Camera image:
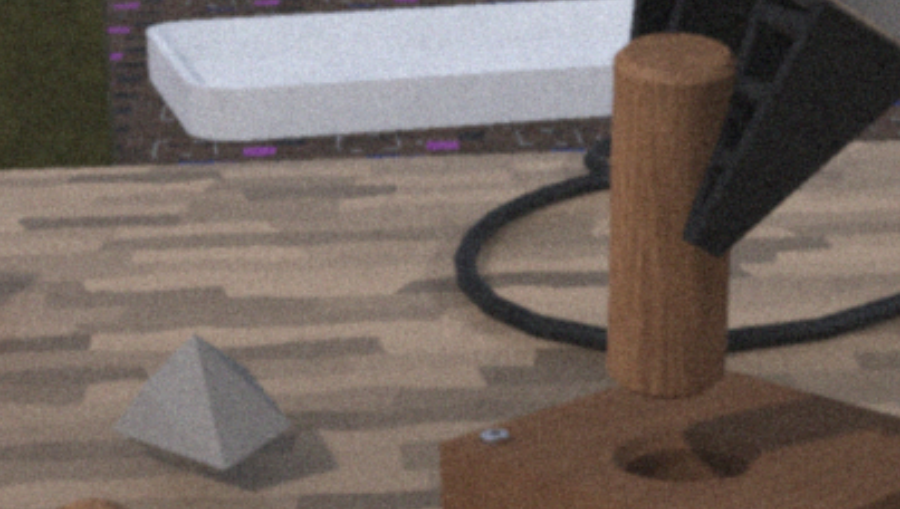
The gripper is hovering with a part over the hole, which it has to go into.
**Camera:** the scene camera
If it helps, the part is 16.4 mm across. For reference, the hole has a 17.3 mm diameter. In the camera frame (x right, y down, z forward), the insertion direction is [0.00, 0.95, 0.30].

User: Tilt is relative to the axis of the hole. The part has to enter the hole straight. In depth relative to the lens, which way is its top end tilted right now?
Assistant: Toward the lens

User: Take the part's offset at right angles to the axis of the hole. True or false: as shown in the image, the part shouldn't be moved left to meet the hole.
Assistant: True

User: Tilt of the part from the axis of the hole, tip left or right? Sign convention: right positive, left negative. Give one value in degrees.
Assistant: -2

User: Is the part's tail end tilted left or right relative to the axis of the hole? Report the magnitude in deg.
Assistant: Right, 2°
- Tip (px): x=665, y=376
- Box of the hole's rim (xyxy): [626, 436, 749, 477]
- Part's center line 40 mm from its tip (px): x=674, y=105
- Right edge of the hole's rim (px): x=749, y=456
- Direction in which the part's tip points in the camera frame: [-0.04, 0.88, 0.47]
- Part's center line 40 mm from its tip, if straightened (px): x=664, y=89
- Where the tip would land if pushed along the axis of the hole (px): x=666, y=455
